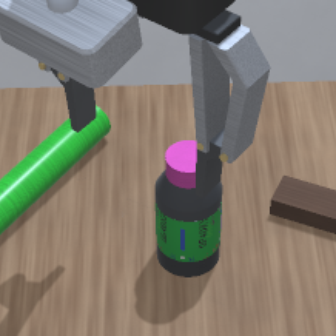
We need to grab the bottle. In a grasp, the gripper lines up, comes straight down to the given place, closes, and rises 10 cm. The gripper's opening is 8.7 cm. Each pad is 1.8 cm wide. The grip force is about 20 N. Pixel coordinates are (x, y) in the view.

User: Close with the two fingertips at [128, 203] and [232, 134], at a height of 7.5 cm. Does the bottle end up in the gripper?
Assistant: Yes
